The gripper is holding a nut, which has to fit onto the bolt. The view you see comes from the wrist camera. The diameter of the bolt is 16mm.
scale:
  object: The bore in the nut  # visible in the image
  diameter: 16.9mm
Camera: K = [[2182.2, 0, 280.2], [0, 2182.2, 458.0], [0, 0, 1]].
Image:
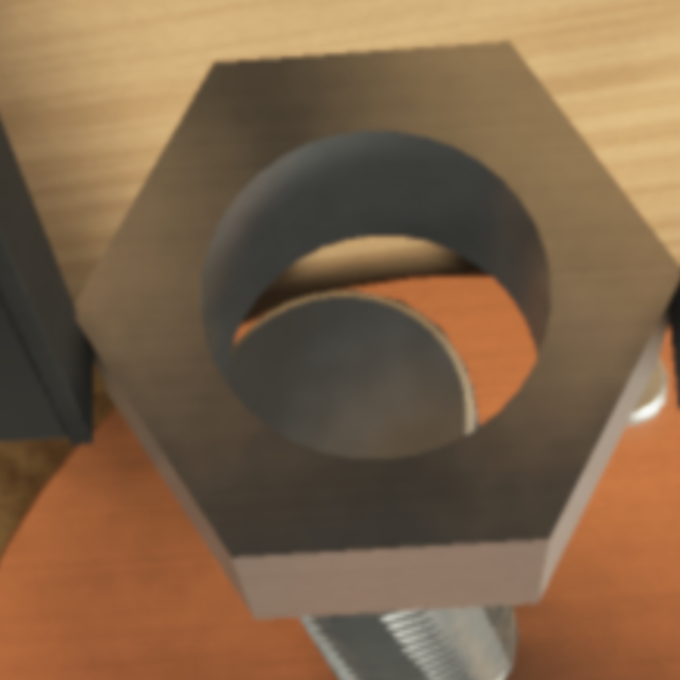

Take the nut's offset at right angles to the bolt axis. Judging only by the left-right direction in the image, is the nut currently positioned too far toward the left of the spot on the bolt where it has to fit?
No

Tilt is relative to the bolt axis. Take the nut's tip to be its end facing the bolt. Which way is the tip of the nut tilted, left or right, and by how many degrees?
Left, 4 degrees
